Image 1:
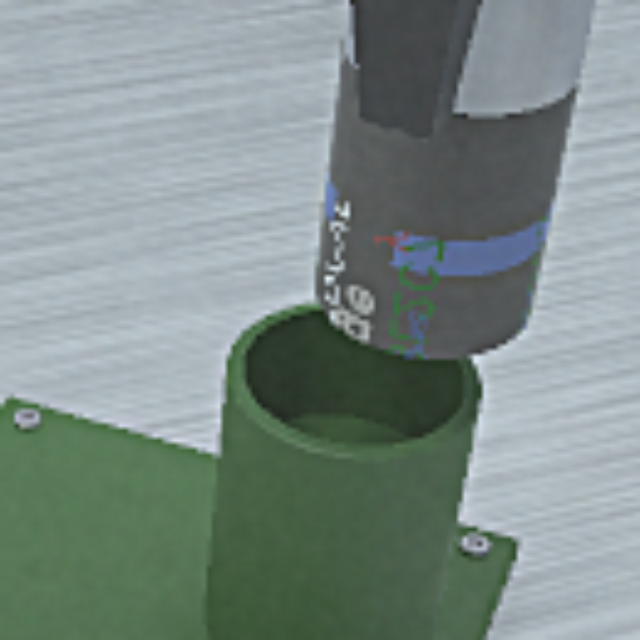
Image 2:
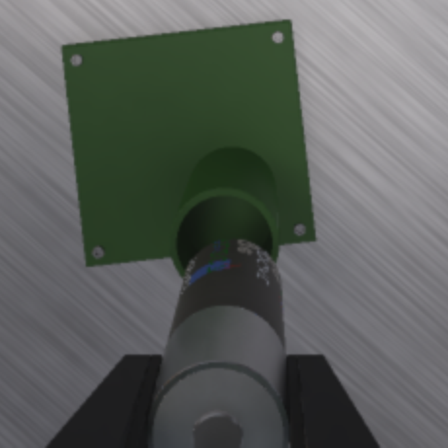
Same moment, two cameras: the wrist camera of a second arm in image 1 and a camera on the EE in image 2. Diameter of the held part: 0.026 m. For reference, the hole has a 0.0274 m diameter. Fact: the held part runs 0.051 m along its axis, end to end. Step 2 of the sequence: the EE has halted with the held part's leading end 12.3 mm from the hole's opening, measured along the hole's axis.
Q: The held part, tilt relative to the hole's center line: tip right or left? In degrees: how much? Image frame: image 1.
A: 0 degrees
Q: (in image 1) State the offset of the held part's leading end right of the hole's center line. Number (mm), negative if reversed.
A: 6.6
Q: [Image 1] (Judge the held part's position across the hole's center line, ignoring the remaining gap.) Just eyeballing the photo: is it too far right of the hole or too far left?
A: It's too far right.
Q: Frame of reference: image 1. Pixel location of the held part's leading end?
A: [422, 294]
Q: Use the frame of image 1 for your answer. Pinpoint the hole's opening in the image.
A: [354, 374]
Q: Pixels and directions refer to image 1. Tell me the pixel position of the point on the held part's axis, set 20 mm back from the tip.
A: [446, 147]
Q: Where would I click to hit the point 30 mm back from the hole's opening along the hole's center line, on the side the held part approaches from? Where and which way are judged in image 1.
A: [384, 161]
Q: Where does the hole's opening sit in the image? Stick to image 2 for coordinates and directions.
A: [224, 243]
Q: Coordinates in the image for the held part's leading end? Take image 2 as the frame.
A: [232, 287]
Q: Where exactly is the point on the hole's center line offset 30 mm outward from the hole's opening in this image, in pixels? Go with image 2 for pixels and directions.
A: [216, 301]
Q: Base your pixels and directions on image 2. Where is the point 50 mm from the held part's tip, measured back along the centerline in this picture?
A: [217, 434]
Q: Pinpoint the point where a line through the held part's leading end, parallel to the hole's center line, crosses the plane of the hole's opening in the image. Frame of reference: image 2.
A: [234, 264]
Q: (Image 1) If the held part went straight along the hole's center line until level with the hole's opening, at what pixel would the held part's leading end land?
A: [409, 378]
